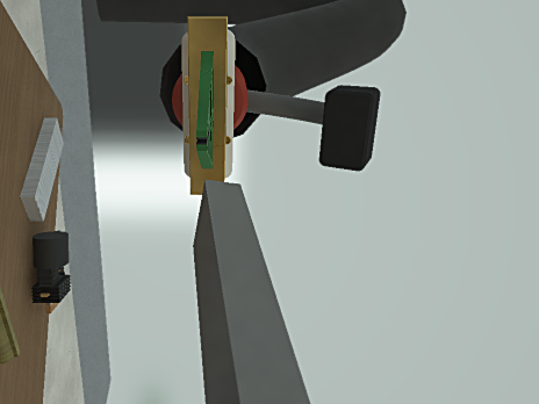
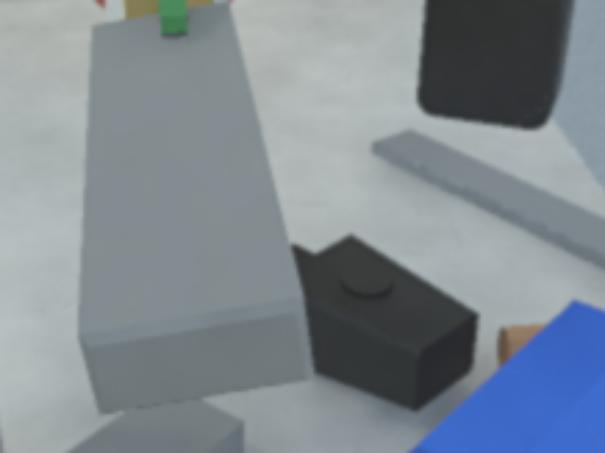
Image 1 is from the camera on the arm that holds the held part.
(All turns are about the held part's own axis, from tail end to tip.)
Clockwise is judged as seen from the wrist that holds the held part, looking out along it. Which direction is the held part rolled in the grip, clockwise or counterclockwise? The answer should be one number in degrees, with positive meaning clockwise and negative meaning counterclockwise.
9

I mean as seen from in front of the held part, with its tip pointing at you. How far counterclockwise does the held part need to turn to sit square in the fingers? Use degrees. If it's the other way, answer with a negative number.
-9

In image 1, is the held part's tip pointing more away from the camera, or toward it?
away
